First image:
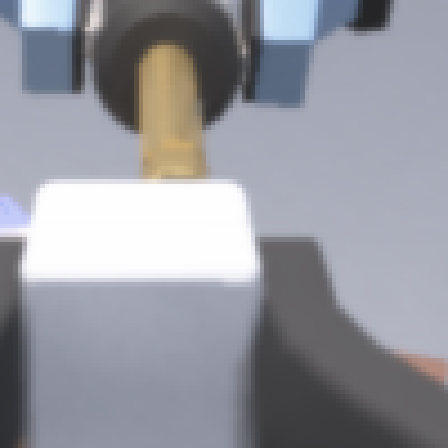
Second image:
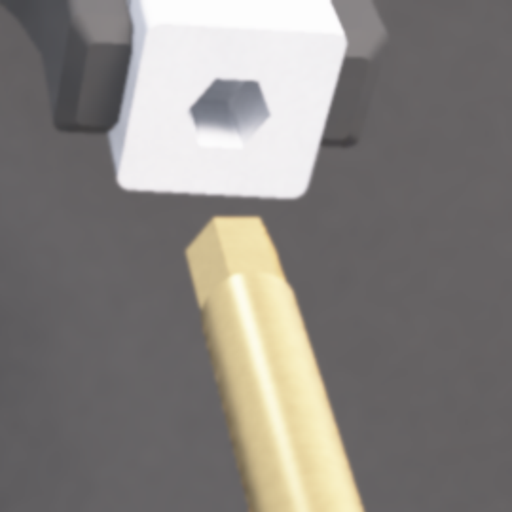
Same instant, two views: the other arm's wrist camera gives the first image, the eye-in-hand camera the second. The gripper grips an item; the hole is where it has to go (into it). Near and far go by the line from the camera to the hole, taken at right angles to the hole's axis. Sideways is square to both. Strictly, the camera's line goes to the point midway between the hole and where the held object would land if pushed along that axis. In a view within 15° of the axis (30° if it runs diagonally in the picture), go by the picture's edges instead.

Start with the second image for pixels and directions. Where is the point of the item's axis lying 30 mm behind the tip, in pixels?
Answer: (289, 455)
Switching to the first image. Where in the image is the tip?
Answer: (175, 199)
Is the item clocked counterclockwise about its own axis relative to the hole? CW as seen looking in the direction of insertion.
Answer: yes
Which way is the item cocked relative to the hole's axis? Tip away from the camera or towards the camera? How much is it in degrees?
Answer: 0 deg
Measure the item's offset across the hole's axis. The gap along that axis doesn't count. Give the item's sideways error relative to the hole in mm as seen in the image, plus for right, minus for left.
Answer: +4.0 mm
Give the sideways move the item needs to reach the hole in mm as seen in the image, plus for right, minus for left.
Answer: -4.0 mm
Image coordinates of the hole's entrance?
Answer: (140, 275)
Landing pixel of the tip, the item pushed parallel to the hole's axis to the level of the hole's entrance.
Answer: (180, 276)
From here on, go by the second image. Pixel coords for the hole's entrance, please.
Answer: (228, 113)
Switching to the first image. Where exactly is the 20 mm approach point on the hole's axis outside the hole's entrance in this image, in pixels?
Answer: (141, 212)
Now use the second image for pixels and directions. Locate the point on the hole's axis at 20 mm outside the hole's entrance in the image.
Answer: (262, 218)
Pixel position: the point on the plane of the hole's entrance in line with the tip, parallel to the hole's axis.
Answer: (190, 111)
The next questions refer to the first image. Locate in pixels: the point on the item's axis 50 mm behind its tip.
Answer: (168, 95)
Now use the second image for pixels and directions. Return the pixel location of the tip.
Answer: (229, 248)
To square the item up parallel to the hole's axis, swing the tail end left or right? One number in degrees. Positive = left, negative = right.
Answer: 0
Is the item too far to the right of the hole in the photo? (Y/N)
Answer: N
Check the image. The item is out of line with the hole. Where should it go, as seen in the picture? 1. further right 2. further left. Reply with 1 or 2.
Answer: 1
